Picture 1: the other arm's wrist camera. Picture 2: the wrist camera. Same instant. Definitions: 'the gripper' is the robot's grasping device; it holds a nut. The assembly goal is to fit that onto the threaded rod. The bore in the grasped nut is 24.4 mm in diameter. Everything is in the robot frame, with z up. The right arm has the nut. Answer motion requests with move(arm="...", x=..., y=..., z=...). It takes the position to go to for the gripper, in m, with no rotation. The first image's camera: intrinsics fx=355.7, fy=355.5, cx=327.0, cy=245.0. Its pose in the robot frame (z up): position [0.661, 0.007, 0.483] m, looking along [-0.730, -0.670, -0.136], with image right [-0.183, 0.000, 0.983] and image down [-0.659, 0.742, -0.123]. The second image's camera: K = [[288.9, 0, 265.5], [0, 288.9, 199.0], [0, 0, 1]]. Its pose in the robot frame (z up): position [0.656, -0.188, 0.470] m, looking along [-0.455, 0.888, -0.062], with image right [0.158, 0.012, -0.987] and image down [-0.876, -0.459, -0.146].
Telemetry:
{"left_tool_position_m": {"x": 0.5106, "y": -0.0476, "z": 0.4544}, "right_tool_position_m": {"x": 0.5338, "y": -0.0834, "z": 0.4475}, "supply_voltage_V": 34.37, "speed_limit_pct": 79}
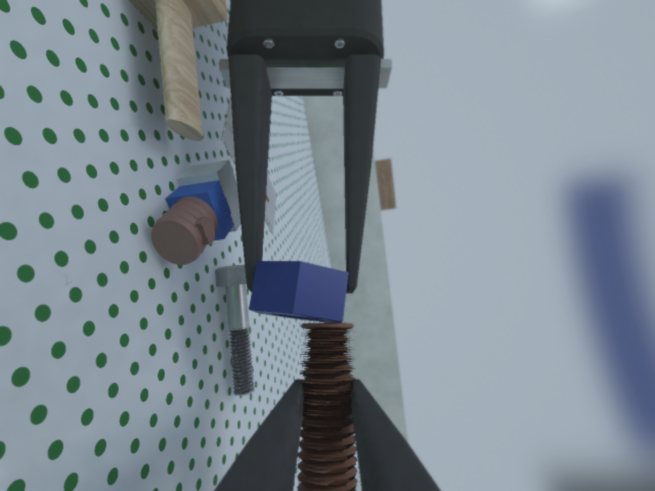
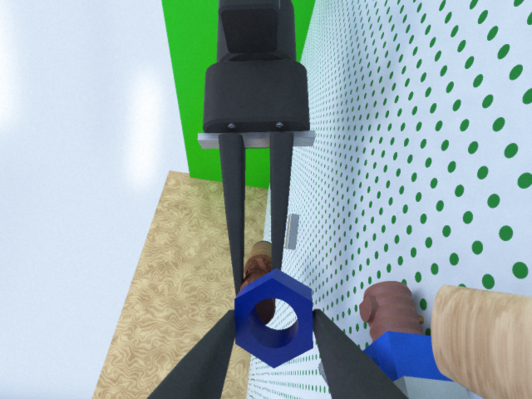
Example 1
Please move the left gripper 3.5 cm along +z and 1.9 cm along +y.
move(arm="left", x=0.5106, y=-0.0286, z=0.4894)
